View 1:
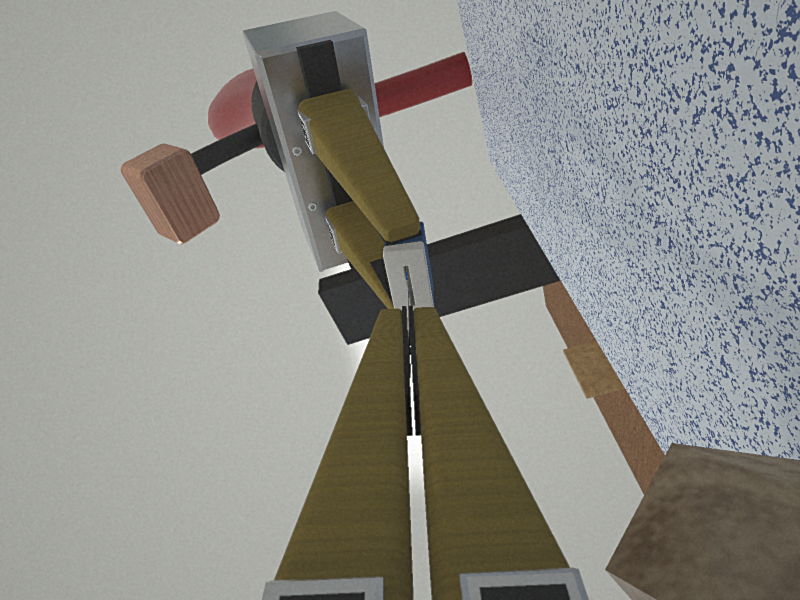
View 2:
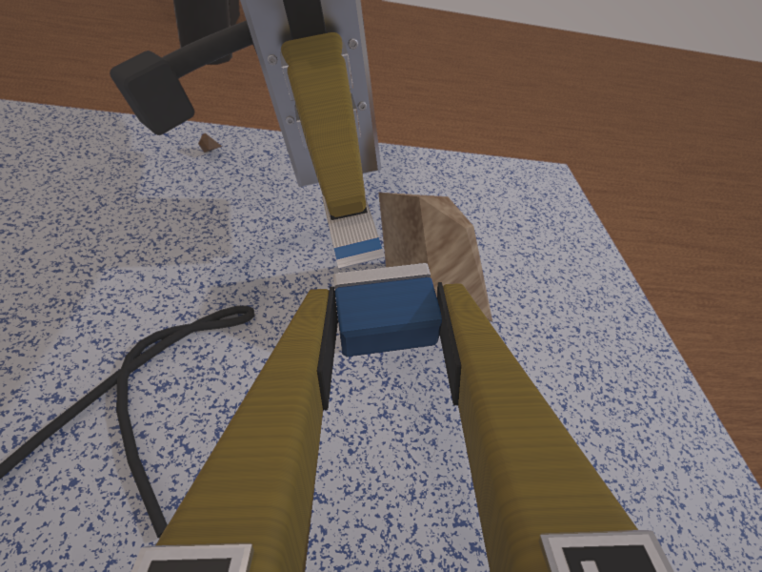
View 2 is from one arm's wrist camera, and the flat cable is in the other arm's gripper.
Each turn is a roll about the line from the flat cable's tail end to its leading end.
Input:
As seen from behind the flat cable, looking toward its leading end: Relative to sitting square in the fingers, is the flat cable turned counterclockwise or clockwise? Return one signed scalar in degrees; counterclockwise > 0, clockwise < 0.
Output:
0
